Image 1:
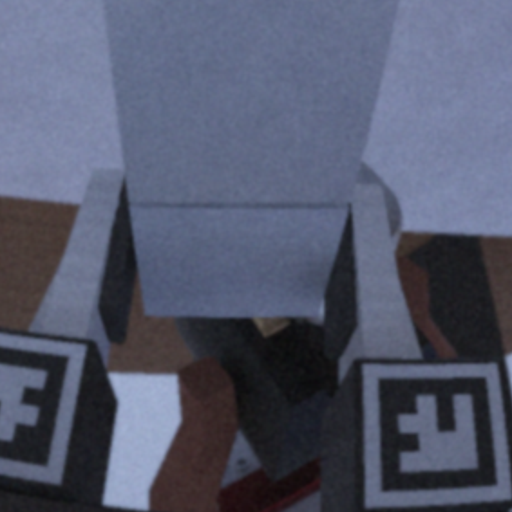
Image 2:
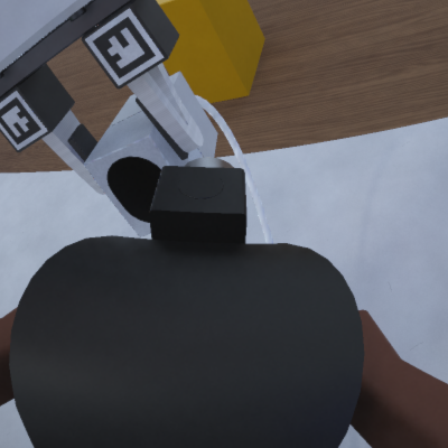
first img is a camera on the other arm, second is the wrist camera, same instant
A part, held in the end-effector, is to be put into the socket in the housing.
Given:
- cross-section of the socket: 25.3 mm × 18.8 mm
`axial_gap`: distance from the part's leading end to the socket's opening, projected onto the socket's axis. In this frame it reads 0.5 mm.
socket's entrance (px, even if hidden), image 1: (230, 231)
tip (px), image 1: (337, 196)
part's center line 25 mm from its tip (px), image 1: (321, 275)
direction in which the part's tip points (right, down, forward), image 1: [-0.04, -0.70, -0.71]
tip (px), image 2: (209, 191)
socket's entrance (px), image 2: (143, 191)
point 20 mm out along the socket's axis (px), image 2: (126, 236)
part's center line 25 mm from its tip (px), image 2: (203, 252)
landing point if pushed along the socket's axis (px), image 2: (209, 190)
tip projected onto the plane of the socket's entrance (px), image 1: (338, 194)
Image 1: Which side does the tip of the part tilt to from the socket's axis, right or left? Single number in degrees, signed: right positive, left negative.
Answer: -1.8
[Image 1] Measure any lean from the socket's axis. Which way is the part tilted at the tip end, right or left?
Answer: Left
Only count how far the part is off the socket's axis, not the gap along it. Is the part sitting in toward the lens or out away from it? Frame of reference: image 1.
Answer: out
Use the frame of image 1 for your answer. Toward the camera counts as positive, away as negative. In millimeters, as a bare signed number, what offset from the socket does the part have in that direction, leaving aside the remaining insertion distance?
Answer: -11.0
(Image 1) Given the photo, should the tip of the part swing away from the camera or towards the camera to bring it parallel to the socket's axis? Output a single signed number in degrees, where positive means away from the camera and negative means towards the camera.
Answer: 1.1
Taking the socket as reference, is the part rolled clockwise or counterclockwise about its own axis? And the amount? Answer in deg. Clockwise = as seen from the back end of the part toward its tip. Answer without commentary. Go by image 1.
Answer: 29.5° clockwise
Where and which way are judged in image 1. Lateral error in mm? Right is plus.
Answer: 16.1 mm
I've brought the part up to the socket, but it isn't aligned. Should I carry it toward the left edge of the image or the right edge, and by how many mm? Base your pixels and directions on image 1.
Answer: The left edge, 16.1 mm
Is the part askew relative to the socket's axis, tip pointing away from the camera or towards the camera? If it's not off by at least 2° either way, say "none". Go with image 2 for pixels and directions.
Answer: none
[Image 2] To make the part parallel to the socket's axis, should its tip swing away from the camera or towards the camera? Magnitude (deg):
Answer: 0.9° towards
